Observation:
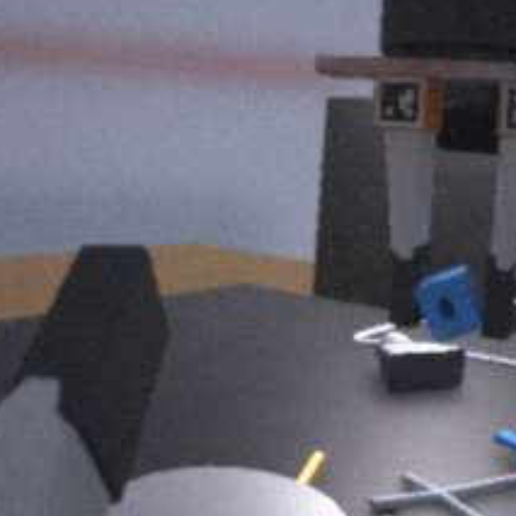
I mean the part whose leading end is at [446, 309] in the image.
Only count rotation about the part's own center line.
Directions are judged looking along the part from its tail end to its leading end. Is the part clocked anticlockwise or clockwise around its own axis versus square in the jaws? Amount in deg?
clockwise, 26°
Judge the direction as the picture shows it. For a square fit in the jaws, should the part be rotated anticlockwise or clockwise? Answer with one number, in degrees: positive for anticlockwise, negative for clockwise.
-26
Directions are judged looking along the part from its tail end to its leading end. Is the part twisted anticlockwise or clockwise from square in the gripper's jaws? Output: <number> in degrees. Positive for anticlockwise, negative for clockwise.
-26
